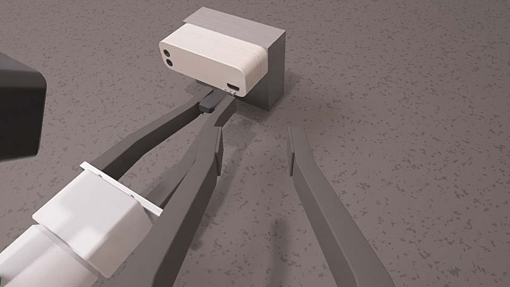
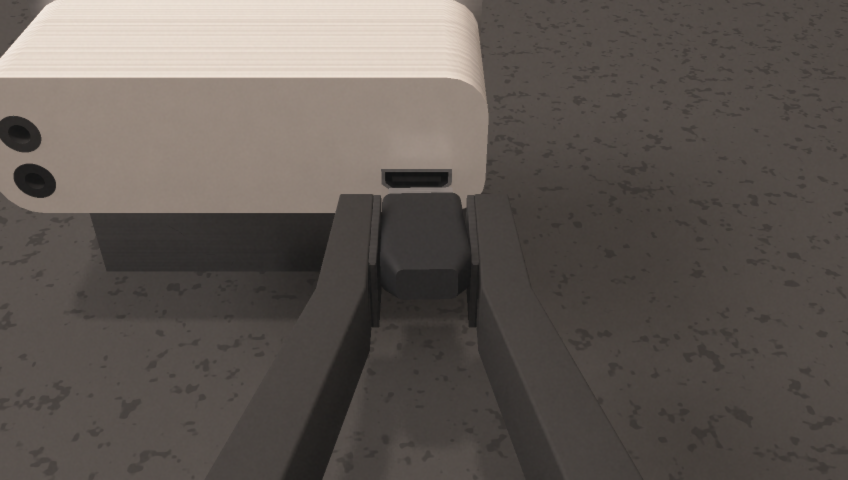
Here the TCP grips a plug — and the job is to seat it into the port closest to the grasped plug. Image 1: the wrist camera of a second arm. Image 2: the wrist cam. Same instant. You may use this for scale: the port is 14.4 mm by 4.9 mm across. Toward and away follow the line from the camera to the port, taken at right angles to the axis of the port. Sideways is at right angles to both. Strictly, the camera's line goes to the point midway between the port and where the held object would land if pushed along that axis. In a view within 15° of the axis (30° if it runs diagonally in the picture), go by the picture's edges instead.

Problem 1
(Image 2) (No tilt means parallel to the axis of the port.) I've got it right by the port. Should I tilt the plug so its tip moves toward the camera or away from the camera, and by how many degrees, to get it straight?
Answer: Tip toward the camera, 14.0°
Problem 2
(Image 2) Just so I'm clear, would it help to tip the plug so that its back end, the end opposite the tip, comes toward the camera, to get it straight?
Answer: No
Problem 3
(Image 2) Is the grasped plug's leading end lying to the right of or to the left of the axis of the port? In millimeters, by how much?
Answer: right, 0.9 mm
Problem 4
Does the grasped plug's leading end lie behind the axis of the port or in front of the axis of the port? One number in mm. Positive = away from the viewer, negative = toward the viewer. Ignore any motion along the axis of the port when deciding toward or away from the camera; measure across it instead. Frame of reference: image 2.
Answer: 0.0
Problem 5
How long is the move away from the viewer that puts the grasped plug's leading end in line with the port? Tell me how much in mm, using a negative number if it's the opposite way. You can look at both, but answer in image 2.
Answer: 0.0
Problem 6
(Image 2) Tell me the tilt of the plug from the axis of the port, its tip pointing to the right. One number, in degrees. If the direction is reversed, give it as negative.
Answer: -1.6
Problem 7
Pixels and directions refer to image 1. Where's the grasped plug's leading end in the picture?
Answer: [230, 91]
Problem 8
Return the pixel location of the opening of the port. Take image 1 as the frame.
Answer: [233, 87]
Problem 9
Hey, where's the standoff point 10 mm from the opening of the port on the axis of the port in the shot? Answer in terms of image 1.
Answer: [227, 93]
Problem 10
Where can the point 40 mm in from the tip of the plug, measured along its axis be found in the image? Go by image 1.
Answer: [206, 107]
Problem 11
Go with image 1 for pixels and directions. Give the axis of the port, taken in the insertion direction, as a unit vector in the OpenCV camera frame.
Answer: [0.53, -0.66, 0.53]
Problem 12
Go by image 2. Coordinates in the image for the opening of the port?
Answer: [416, 180]
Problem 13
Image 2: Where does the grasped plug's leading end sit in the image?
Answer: [420, 196]
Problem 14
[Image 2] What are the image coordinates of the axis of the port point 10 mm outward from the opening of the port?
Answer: [416, 206]
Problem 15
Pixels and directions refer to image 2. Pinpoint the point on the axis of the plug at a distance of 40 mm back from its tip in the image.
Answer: [426, 276]
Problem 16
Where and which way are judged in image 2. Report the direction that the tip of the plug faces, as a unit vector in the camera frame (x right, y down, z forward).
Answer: [-0.03, -0.40, 0.91]
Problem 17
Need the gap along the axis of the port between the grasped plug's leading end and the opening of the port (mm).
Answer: 6.3 mm
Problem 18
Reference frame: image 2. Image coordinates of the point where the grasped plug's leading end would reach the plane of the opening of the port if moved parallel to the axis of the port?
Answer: [420, 180]
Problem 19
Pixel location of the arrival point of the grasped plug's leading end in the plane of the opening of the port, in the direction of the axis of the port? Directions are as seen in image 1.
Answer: [233, 87]
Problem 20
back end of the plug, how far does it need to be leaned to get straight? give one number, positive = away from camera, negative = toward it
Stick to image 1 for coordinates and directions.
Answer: +12.2°
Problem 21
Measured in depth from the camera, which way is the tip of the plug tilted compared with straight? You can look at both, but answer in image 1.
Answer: Away from the camera
